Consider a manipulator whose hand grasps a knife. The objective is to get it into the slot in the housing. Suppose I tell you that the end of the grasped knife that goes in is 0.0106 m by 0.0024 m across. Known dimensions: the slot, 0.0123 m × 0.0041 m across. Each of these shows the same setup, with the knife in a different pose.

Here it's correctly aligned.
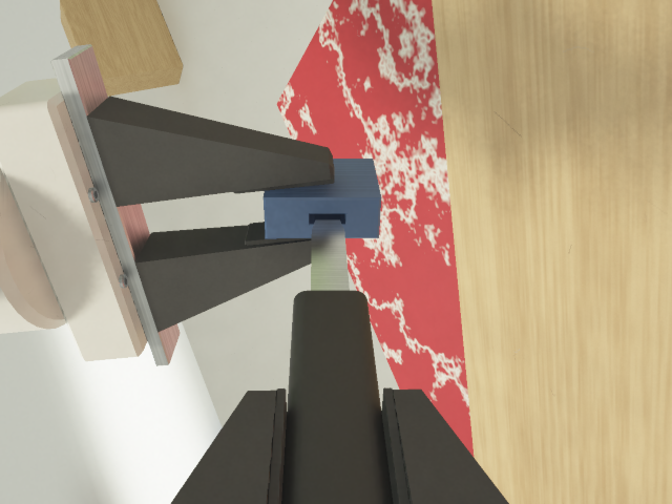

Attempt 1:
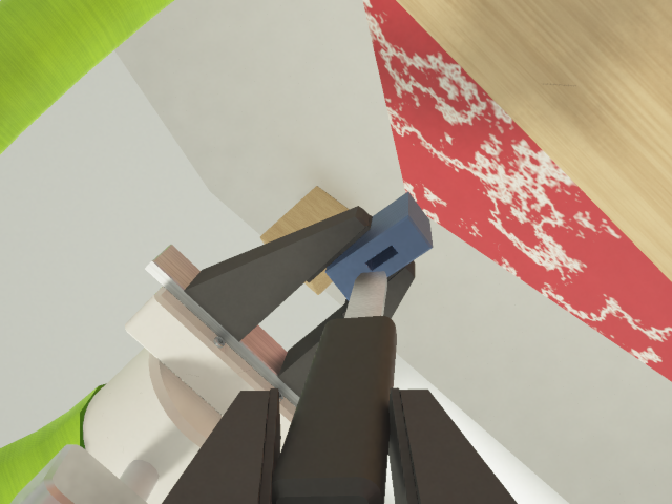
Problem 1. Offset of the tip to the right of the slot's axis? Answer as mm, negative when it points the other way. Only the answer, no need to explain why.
-2
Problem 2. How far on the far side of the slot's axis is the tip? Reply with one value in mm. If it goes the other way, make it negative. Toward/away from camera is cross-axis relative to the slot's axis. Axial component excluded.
-1
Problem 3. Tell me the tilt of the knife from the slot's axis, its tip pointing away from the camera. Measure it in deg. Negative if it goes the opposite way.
2

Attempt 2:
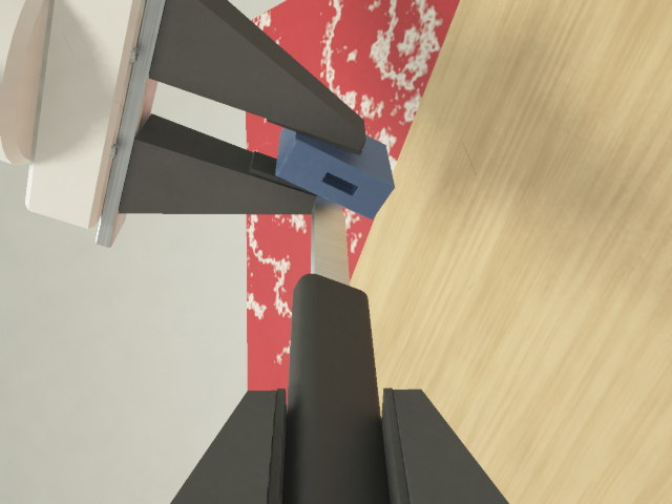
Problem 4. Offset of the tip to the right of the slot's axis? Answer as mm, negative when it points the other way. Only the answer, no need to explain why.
-4
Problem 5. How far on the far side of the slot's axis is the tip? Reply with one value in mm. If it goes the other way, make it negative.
-2
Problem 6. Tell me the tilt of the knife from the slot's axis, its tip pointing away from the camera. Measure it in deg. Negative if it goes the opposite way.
0

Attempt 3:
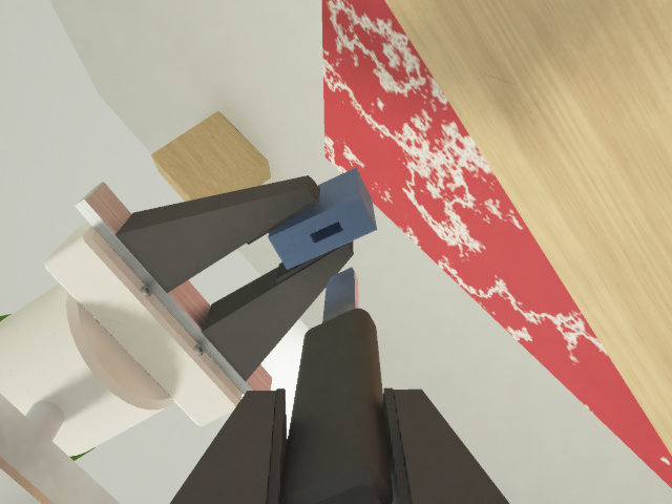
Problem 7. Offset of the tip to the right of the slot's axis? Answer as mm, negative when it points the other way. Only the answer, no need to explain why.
6
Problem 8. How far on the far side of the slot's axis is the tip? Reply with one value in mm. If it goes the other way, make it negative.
4
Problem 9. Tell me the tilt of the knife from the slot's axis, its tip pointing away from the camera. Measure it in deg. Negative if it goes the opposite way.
8
